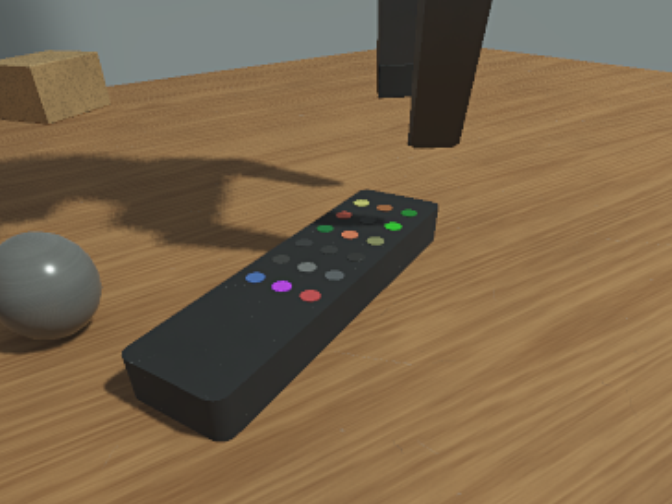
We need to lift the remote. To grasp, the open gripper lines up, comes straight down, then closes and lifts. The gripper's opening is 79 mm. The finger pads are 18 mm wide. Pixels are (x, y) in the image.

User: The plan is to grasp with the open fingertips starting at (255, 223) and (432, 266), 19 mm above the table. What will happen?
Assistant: The fingers miss it, and close on air.
